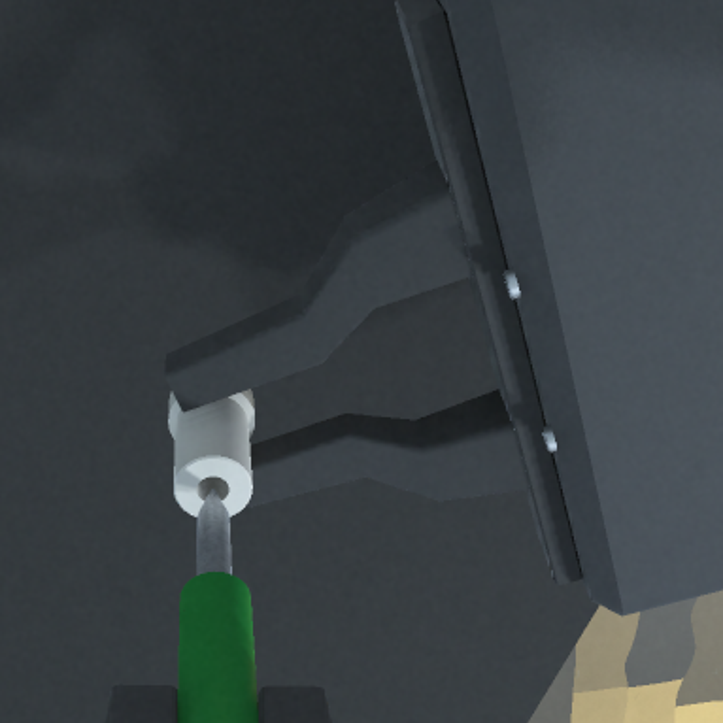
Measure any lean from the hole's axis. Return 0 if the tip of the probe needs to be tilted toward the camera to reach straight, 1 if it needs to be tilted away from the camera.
0
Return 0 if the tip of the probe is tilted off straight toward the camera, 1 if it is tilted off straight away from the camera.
1
